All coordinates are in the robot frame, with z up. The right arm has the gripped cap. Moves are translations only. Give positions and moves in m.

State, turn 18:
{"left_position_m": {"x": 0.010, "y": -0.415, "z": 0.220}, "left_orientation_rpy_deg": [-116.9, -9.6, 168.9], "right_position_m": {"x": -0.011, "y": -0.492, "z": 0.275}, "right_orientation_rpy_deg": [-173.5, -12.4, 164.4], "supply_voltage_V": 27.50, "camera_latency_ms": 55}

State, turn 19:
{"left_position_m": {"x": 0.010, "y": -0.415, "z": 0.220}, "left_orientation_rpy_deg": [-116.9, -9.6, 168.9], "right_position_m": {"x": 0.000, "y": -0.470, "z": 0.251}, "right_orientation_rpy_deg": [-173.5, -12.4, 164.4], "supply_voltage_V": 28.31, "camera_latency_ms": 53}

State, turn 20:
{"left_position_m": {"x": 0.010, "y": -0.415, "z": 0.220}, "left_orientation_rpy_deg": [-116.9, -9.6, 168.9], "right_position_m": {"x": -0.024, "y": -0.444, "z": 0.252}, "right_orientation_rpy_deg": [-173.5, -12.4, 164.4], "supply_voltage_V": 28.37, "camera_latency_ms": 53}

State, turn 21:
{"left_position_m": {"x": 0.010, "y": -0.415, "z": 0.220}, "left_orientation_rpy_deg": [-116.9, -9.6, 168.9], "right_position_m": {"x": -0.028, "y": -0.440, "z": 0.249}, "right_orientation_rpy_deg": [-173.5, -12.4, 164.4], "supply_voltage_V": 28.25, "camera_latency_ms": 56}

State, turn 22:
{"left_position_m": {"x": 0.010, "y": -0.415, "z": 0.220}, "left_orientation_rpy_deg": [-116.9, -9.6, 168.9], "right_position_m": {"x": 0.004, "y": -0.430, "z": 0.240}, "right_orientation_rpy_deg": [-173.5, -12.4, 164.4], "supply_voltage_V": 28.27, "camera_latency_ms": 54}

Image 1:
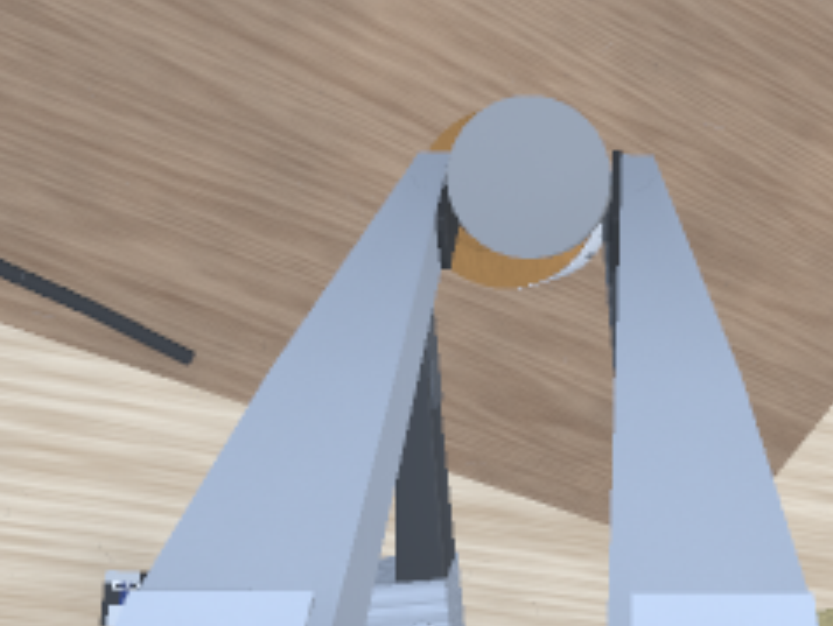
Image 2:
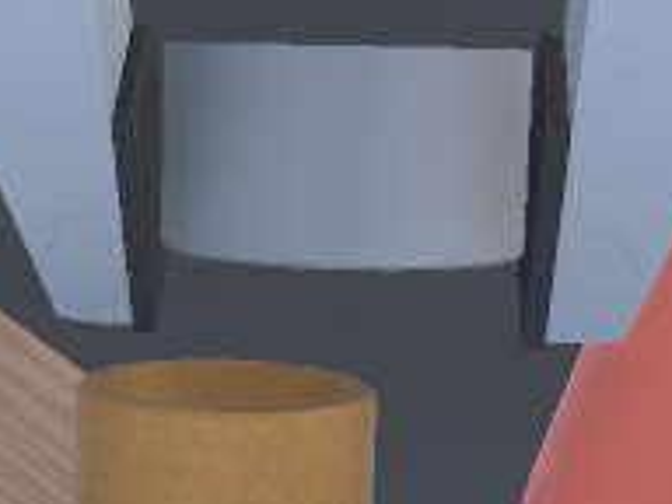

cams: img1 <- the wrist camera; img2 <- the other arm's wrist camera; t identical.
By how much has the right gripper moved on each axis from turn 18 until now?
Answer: {"x": 0.015, "y": 0.062, "z": -0.035}
